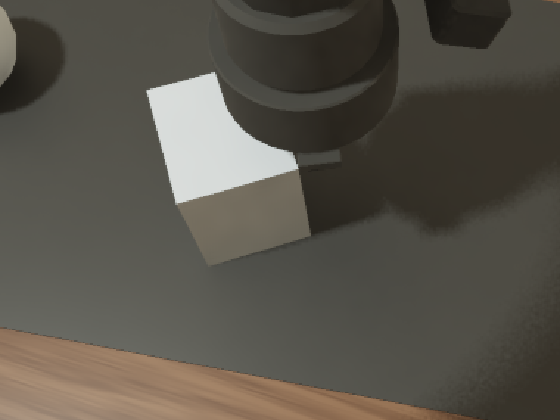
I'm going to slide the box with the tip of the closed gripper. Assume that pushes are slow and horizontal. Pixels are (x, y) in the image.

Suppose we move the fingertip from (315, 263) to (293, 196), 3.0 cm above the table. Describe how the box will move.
It slides, and turns counterclockwise by about 30° (seen from above).
